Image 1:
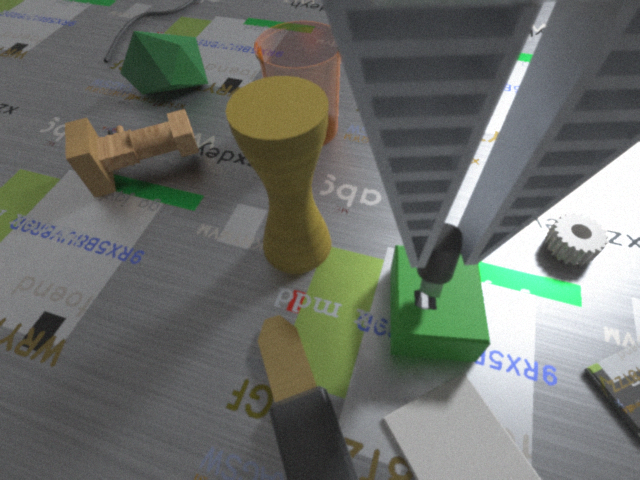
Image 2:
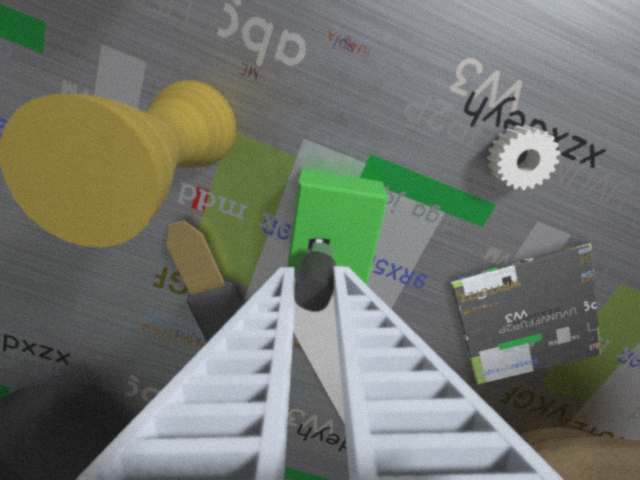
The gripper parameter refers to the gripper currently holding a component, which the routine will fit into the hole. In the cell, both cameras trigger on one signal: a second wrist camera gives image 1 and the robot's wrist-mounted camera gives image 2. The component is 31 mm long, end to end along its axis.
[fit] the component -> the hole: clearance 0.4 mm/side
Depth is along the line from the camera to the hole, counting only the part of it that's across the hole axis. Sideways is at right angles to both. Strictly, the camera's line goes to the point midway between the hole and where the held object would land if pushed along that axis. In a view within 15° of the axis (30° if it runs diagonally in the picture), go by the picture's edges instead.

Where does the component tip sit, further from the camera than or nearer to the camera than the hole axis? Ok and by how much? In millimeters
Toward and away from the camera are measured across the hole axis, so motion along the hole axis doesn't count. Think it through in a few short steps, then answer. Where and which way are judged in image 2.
Image 2: tip at [320, 252], hole at [318, 248]
Image 1: tip at [430, 286], hole at [425, 298]
Let g be the gap along the axis, d the offset away from image 2's camera, and s the offset to the right in image 2
s ≈ 1.0 mm
In image 2 it looks 1.5 mm out along the axis: 0.42 g + 0.91 d - 0.01 s = 1.5
In image 1 it looks 4.7 mm out along the axis: 0.5 g - 0.78 d + 0.39 s = 4.7
Solving: g = 6.5 mm, d = -1.3 mm
So: 1.3 mm nearer

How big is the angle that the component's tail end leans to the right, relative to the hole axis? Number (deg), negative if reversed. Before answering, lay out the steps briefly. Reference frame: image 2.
Tip at [320, 252]
30 mm back along its center line: [312, 294]
If it were straight, that would be at [318, 295]
The difference has a component of 5.8 px to the left
At about 3.38 px/mm, that's 5.8 / 3.38 = 1.7 mm
Its tail end leans asin(1.7 / 30) = 3° that way, so its tip points to the right
So: -3

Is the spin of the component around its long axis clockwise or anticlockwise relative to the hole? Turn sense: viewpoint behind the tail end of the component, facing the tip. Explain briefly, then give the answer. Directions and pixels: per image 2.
Across its tip, its midline runs from [311, 248] to [330, 255]
Matched to the hole, that would run from [310, 250] to [330, 254]
So it's rolled about 12° clockwise
So: Clockwise

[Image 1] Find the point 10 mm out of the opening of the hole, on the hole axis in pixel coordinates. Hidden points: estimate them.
[430, 285]

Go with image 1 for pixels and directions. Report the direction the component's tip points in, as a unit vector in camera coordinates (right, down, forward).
[0.09, 0.58, 0.81]

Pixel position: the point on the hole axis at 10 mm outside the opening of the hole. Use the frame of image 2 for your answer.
[317, 259]

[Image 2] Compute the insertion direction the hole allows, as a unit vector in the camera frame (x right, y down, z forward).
[0.02, -0.40, 0.92]

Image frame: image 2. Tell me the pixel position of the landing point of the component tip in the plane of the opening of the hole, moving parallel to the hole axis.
[321, 244]

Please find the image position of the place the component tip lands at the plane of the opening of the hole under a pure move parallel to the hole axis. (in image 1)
[427, 295]
